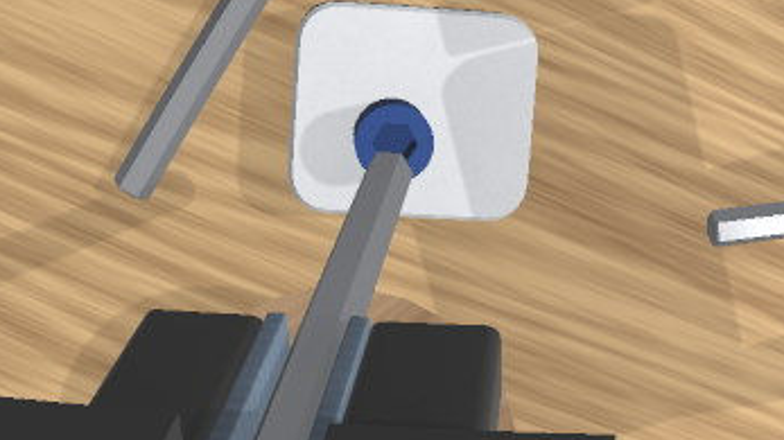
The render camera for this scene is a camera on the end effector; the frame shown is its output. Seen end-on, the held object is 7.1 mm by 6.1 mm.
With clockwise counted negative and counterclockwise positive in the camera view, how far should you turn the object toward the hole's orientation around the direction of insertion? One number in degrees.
-5°
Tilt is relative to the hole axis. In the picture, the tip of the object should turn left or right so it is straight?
left
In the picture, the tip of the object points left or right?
right
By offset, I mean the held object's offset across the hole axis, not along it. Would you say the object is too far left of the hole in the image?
Yes
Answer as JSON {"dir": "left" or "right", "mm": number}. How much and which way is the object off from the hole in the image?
{"dir": "left", "mm": 2}
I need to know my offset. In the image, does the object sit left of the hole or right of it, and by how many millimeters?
Left of it, 2 mm
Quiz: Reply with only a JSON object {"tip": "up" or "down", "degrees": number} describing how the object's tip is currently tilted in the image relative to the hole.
{"tip": "up", "degrees": 12}
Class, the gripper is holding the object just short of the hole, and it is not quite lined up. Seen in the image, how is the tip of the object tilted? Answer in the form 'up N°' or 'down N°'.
up 12°
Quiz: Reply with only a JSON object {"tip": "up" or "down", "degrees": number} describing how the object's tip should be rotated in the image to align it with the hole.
{"tip": "down", "degrees": 12}
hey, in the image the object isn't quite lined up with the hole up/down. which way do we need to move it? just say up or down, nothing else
up
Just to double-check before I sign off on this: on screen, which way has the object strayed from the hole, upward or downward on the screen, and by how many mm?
Downward, 2 mm
